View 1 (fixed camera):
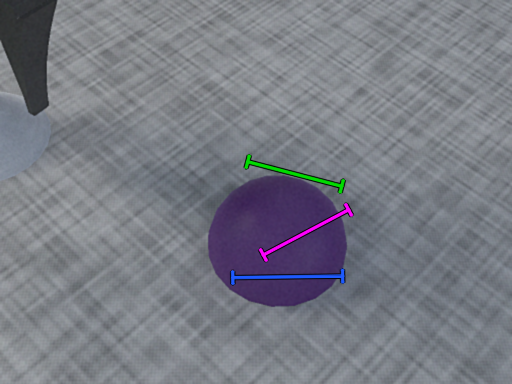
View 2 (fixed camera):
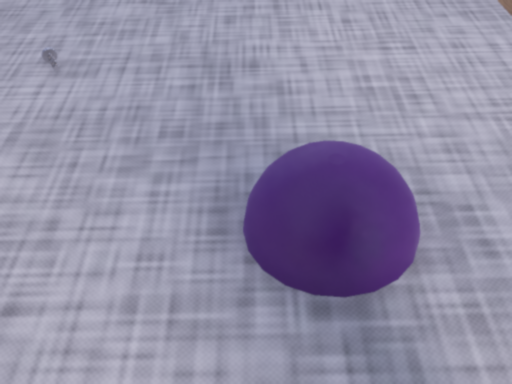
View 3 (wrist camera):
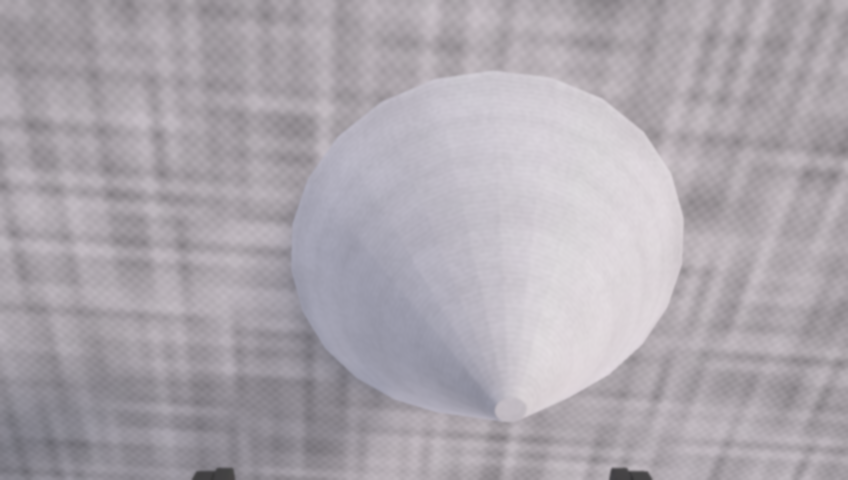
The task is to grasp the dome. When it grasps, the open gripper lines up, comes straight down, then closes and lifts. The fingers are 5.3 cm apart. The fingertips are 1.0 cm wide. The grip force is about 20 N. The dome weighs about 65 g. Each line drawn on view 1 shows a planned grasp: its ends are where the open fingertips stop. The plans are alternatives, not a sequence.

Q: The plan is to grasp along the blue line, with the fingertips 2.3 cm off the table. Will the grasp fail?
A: Yes

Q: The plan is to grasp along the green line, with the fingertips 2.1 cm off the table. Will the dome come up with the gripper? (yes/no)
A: no

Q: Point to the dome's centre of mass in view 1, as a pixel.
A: [278, 229]
